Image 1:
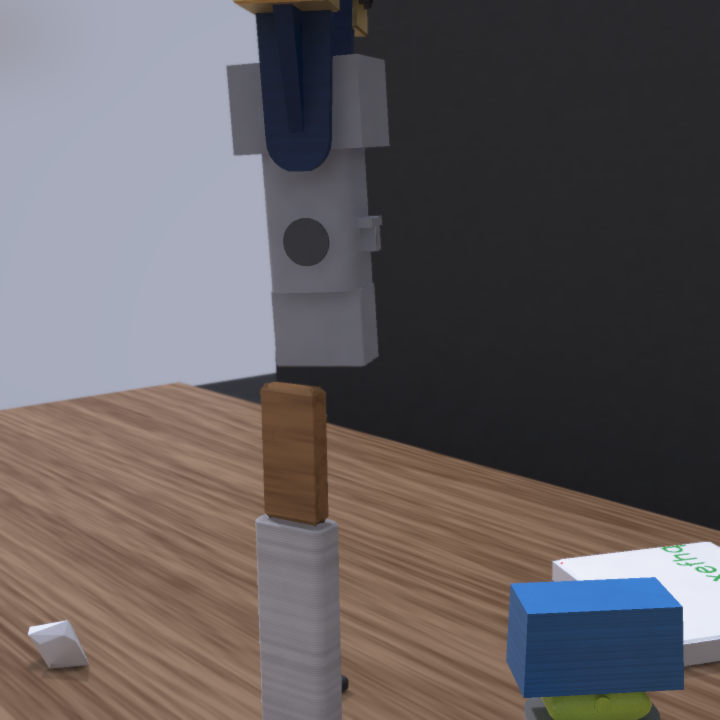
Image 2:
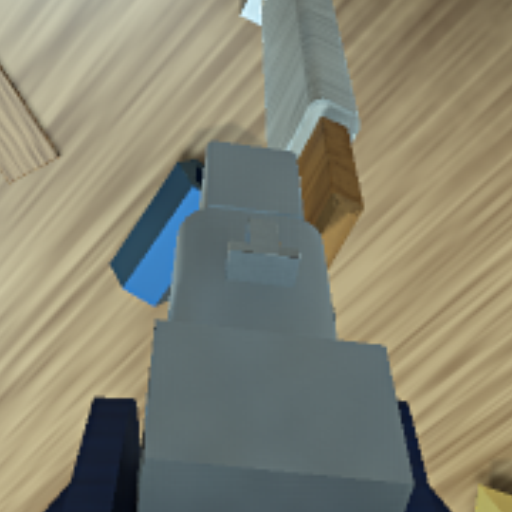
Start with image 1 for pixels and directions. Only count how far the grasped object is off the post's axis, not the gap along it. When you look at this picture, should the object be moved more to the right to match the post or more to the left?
left

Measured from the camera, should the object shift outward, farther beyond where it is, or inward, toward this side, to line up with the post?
Inward

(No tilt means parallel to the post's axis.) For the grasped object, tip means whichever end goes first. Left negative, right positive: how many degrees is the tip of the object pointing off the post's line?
2.7°

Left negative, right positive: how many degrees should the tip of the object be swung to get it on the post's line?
-2.7°

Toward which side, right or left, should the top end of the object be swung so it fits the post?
right
